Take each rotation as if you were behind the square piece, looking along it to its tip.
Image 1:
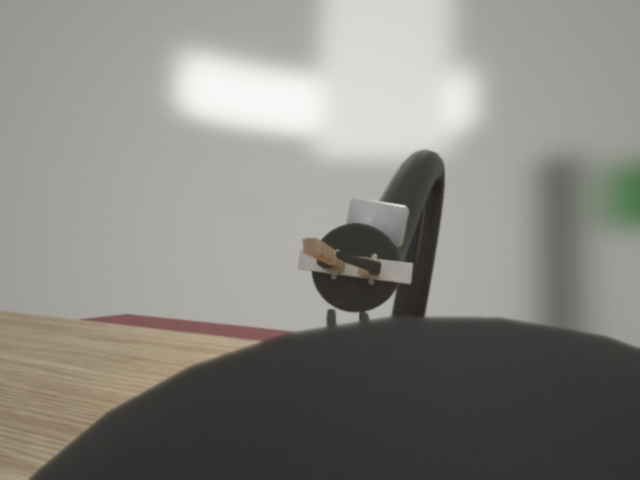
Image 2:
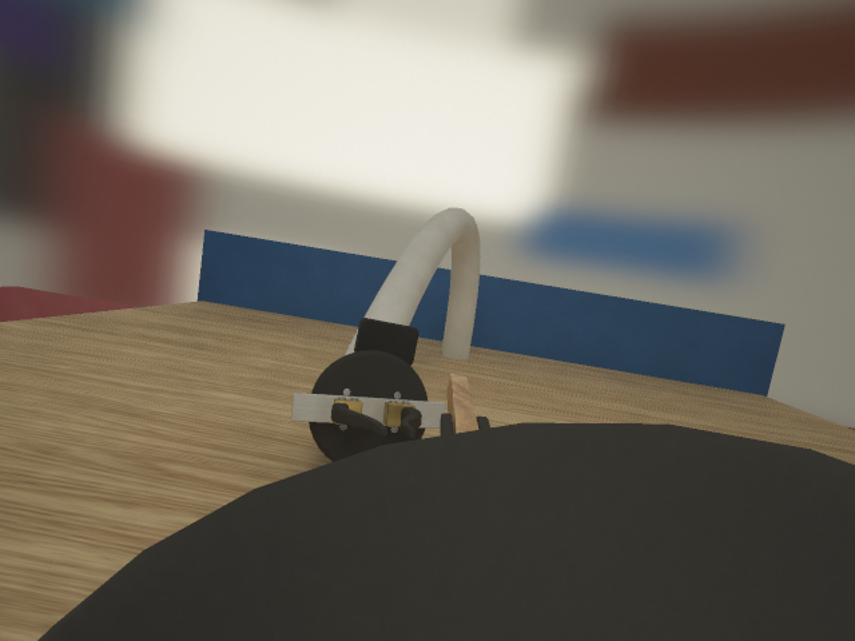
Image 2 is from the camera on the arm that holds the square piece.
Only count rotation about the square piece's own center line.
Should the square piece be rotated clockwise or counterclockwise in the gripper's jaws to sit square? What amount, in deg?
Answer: Counterclockwise, 9 degrees
